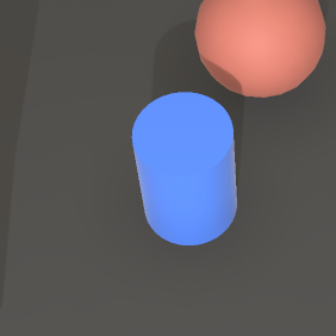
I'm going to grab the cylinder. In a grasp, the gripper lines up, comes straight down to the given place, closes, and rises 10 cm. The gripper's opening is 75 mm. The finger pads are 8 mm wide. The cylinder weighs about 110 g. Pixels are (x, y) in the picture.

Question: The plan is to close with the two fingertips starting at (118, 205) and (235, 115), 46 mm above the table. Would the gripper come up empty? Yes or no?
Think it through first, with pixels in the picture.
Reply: Way in: clear.
The fingers overlap it by 20 mm from their tips.
Width at the pads: 47 mm
Once gripped, the pads press on it head-on.
Weight: about 110 g
Center of mass: (186, 170), 1 mm horizontally from the middle of where it's gripped
The pads can hold that.
Answer: No
